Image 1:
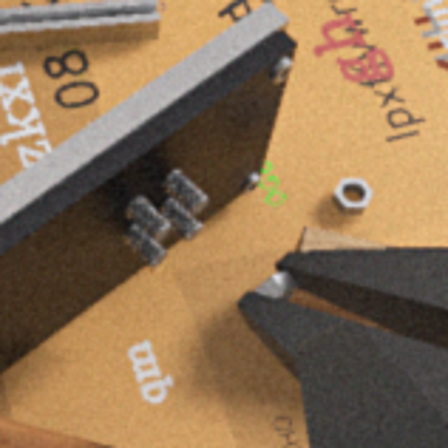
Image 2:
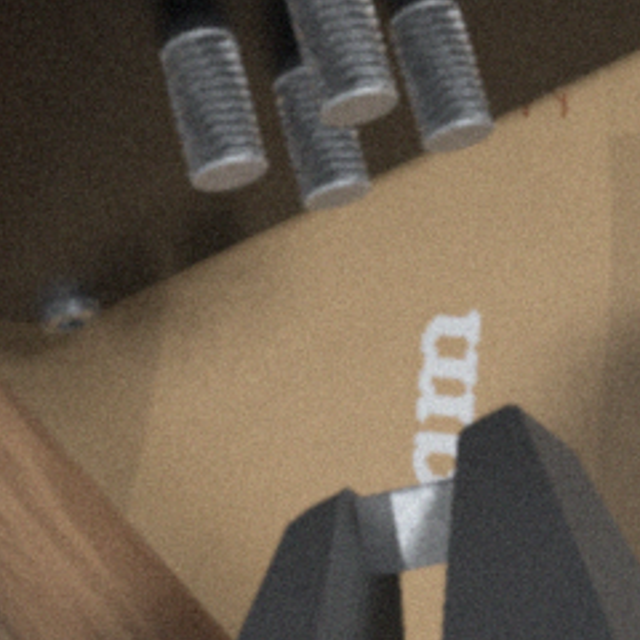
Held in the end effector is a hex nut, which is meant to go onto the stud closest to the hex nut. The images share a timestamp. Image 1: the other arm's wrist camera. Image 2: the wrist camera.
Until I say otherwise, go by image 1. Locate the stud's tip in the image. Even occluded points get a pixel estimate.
(200, 206)
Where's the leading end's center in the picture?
(267, 284)
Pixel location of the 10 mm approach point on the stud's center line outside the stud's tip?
(227, 234)
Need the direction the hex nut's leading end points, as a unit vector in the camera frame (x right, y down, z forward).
[-0.54, -0.78, 0.32]
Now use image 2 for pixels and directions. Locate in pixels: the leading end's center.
(435, 481)
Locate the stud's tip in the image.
(358, 109)
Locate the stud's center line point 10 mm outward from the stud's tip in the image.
(395, 241)
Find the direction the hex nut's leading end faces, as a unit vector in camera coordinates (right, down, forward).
[-0.20, -0.97, 0.17]
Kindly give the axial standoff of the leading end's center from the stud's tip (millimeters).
26 mm
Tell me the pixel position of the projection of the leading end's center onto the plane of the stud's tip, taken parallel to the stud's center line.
(338, 122)
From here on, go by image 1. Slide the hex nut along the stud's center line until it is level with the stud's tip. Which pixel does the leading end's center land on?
(193, 212)
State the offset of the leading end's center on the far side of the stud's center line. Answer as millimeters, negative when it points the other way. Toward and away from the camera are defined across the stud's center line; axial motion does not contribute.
-1
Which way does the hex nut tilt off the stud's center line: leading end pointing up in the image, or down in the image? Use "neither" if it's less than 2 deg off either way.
Up
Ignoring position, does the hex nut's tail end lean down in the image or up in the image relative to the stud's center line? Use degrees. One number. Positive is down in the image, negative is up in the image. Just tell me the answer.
8
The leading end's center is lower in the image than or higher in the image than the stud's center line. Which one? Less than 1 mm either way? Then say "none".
Lower
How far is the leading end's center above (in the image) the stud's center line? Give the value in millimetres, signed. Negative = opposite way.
-2
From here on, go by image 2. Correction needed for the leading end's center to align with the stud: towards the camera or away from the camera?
Towards
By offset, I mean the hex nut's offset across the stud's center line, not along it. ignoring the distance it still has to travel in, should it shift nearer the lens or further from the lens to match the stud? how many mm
nearer the lens, 1 mm
